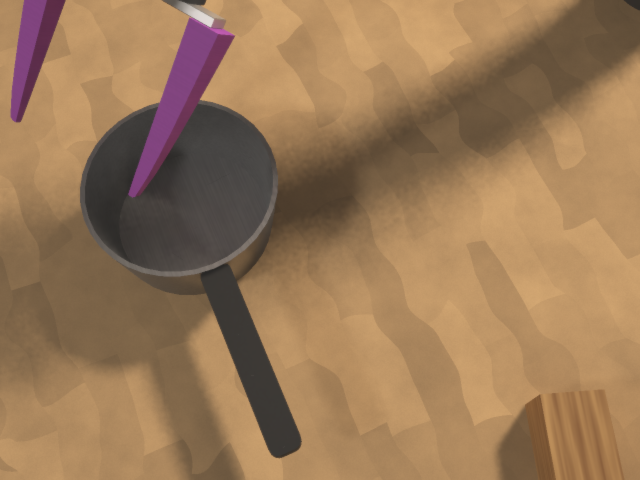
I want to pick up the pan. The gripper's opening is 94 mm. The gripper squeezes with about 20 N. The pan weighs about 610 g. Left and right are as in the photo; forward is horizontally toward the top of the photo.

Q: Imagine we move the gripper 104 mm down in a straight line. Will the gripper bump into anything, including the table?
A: No
